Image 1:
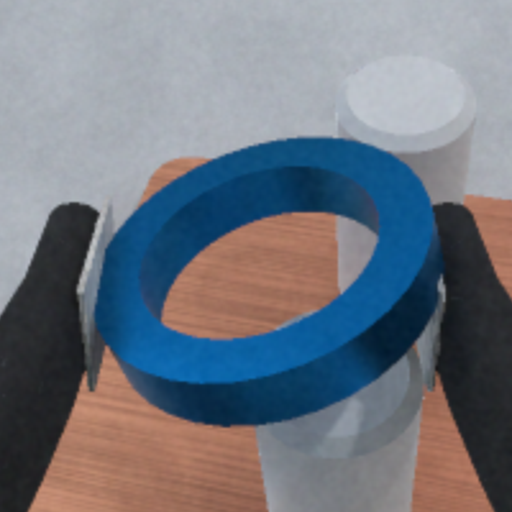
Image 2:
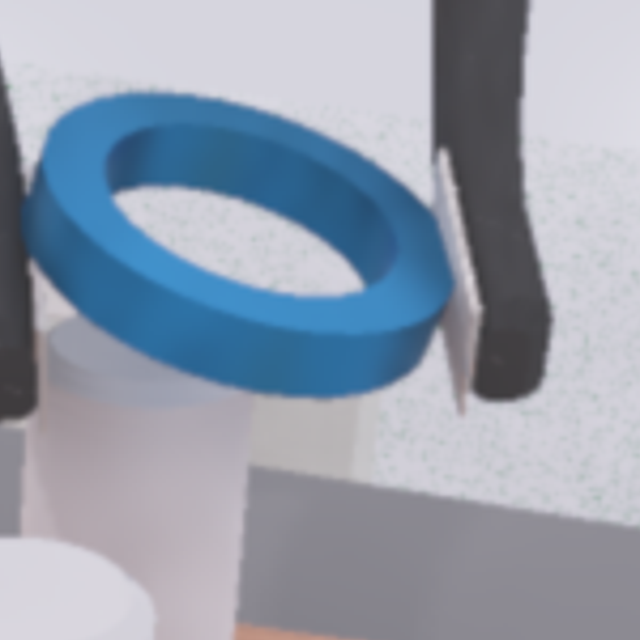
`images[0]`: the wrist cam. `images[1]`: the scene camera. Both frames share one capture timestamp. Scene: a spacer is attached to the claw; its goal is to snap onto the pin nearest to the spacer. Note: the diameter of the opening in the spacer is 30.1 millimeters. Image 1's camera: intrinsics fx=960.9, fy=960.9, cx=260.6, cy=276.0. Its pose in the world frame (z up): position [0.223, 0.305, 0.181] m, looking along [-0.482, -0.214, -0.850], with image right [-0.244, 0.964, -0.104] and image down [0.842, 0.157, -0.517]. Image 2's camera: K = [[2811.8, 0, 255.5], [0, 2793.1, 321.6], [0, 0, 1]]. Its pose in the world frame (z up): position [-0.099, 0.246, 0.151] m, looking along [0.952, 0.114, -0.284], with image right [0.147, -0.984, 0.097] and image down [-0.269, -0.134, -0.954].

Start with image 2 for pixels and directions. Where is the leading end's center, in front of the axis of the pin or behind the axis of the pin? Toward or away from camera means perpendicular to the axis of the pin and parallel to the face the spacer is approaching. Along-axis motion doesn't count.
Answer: in front
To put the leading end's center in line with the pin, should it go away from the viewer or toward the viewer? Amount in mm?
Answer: 5 mm away
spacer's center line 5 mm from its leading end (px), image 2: [243, 230]
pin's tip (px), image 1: [335, 371]
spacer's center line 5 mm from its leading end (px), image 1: [263, 262]
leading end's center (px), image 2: [228, 272]
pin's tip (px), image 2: [144, 342]
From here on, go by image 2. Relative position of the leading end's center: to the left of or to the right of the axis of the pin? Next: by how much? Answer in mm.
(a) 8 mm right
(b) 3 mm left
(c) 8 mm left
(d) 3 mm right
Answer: a
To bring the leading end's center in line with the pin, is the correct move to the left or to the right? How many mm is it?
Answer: 8 mm left
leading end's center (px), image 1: [274, 291]
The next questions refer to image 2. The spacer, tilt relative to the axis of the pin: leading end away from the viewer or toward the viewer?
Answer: away
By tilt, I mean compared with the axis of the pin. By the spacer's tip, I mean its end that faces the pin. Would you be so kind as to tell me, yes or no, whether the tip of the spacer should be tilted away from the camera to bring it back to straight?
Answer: No
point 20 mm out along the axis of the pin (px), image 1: [333, 277]
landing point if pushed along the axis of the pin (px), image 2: [220, 367]
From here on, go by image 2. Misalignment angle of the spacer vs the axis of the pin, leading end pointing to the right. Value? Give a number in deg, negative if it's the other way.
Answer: -13
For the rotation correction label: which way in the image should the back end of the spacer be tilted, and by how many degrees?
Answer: Left, 13°
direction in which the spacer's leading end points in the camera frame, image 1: [0.29, 0.71, 0.65]
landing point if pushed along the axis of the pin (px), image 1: [279, 337]
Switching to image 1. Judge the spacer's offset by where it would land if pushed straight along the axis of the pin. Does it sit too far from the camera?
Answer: Yes.
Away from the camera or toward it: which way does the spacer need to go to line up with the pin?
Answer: toward
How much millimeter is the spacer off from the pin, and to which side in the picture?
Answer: 7 mm to the left
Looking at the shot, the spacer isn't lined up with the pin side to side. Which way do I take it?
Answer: Right
